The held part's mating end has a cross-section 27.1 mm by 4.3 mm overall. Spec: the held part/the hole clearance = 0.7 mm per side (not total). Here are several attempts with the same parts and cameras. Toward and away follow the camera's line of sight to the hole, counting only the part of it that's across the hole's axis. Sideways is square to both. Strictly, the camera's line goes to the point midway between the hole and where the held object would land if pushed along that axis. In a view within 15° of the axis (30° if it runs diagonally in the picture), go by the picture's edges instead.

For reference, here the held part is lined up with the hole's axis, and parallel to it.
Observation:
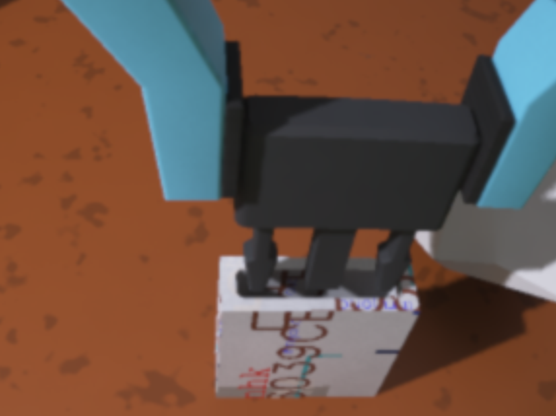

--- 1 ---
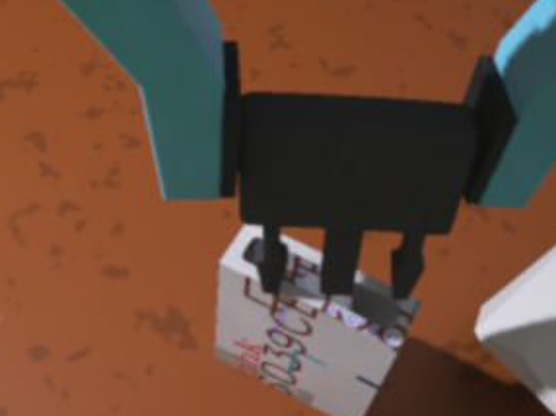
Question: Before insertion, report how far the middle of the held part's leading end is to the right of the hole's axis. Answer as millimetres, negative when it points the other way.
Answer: 2.5
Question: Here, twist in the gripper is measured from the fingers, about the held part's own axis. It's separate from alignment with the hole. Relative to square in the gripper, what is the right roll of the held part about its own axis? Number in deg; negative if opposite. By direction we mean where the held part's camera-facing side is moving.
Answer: -6
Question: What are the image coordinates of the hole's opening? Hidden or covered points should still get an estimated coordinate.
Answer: [321, 281]

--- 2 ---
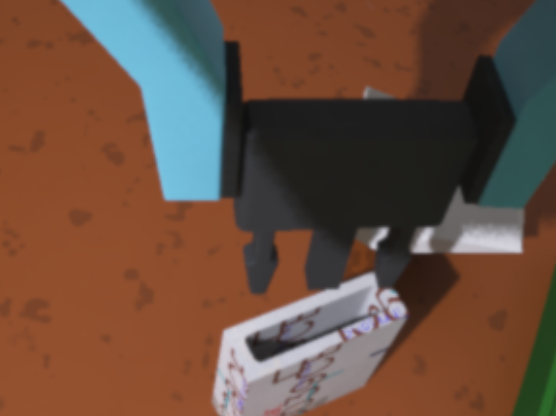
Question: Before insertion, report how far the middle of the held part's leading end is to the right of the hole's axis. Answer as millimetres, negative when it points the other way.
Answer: -2.4
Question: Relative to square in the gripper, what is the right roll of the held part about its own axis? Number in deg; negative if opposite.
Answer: 3
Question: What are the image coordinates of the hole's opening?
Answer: [319, 322]

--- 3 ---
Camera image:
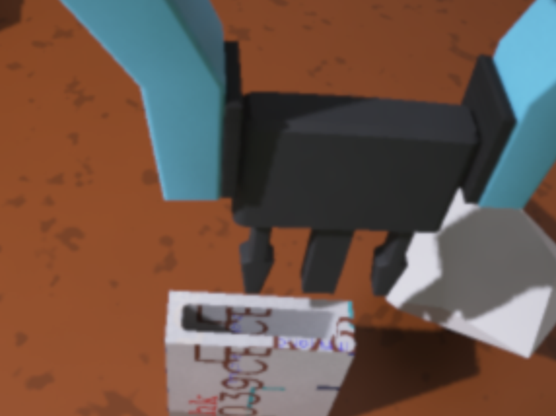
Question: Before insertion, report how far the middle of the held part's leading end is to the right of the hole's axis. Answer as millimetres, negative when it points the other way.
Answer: 7.9
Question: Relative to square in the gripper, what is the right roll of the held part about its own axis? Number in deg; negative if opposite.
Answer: 0
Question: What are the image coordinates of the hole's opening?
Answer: [261, 321]

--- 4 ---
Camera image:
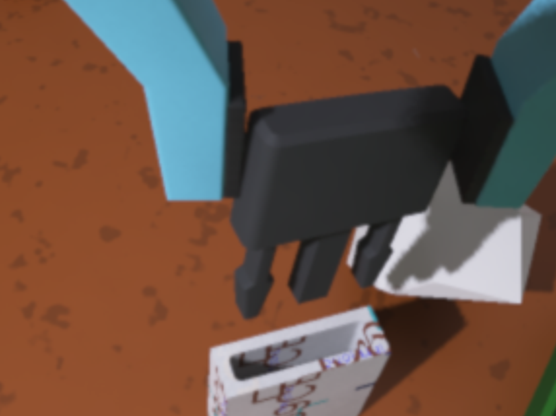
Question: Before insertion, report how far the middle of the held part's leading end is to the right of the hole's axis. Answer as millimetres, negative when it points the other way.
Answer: -1.9
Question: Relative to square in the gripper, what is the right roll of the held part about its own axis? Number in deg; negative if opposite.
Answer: 21
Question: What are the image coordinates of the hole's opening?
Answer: [302, 350]

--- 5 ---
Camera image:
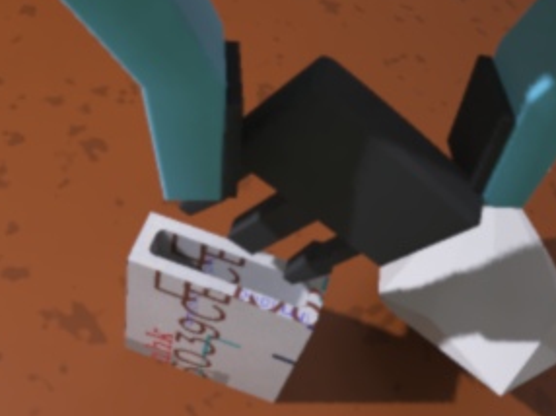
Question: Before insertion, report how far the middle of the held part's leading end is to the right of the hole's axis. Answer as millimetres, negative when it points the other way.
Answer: 0.5
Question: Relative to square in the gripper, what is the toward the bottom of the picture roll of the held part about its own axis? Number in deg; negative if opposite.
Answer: -22
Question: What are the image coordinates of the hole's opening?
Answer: [230, 267]

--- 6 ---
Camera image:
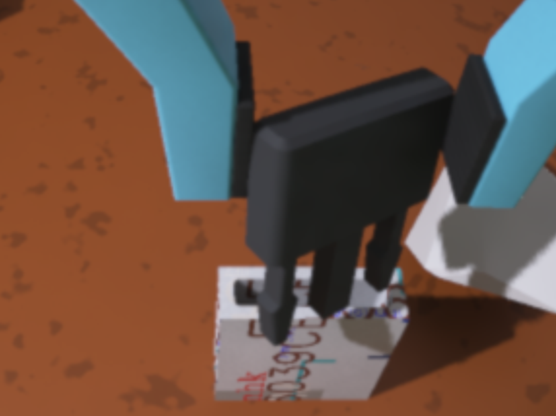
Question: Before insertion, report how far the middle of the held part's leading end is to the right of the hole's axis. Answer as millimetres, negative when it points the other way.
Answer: 2.9
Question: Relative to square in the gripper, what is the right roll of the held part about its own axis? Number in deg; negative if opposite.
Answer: 32
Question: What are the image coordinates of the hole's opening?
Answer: [314, 292]

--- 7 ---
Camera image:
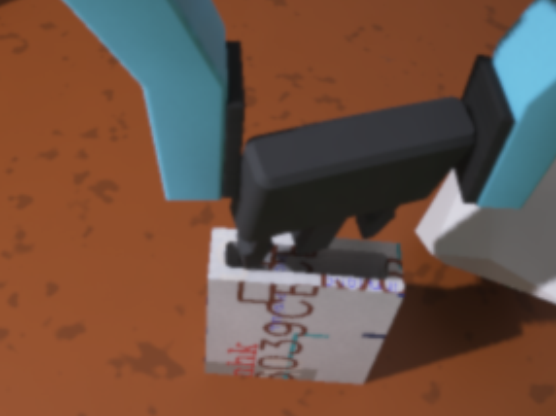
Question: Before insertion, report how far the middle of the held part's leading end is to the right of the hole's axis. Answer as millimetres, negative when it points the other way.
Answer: -0.6
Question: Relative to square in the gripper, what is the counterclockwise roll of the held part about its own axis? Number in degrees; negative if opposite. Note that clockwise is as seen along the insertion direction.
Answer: 16
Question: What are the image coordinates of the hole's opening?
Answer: [307, 259]
